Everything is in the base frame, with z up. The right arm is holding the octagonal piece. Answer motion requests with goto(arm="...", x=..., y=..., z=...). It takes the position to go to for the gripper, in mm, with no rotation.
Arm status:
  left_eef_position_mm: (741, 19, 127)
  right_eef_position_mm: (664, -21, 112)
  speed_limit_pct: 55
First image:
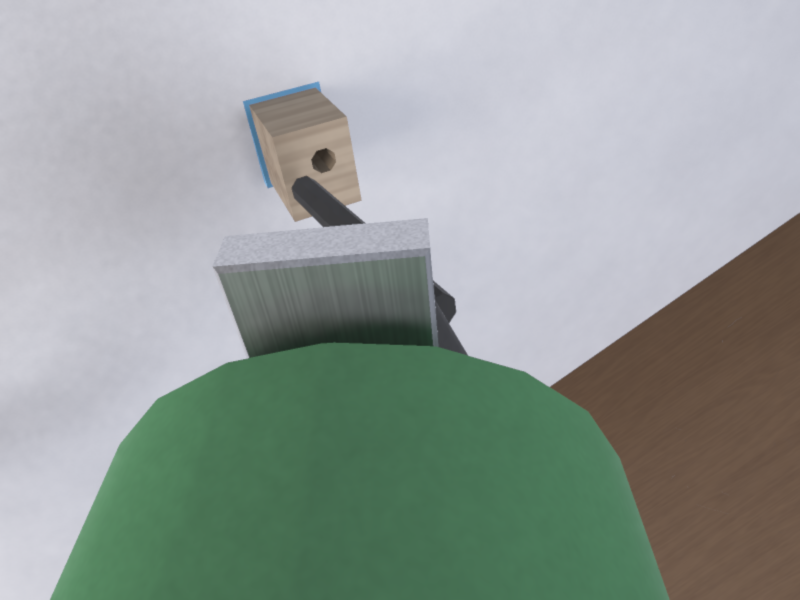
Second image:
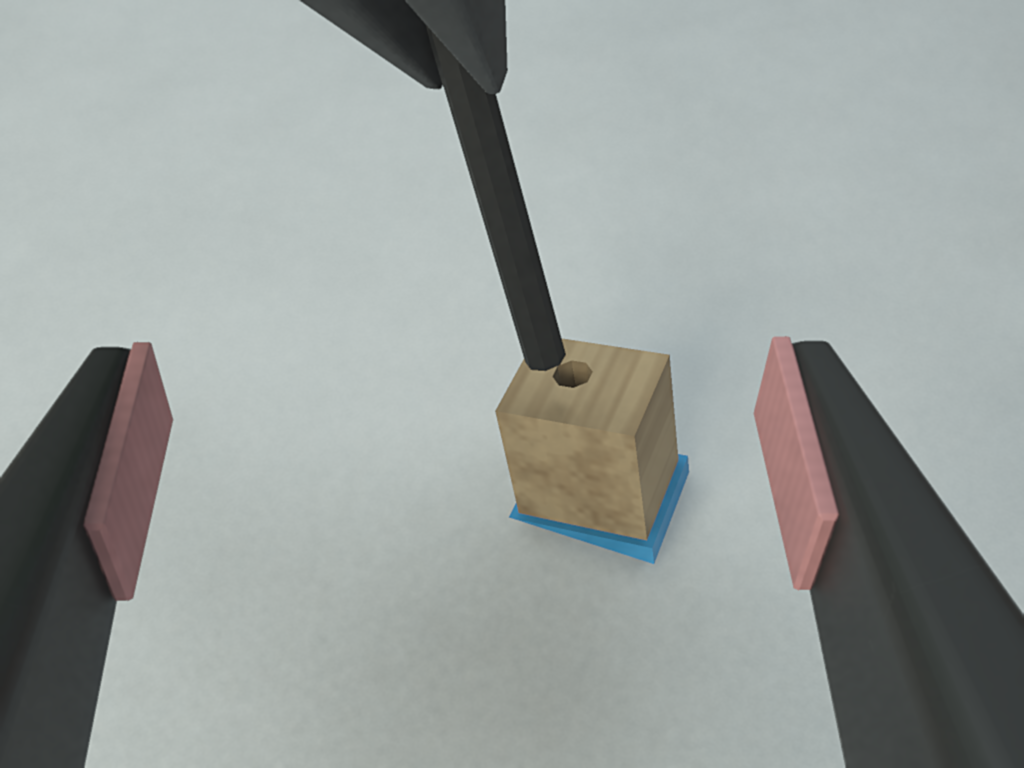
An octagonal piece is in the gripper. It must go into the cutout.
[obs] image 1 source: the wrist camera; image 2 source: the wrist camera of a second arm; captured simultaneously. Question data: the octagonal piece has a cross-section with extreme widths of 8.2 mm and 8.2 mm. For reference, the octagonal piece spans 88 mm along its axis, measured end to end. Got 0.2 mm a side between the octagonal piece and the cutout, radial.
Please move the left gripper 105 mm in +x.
goto(arm="left", x=846, y=19, z=127)
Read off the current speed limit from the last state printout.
55%
